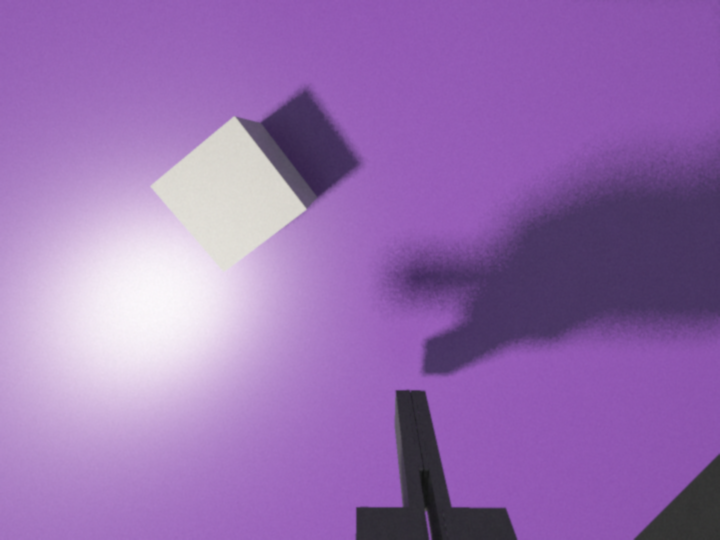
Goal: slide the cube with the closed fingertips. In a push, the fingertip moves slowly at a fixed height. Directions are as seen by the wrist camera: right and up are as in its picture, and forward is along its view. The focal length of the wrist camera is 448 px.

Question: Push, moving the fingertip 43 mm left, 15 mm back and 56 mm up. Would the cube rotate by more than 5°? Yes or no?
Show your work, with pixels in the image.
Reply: The push goes from (409, 407) to (254, 218).
In the image, it goes mostly up.
The center of mass is at (243, 192). Projected to the push's height, it's at (237, 194).
The push's line passes through the center of mass.
Pushing up, through the center of mass, slides it with almost no turn.
Answer: No
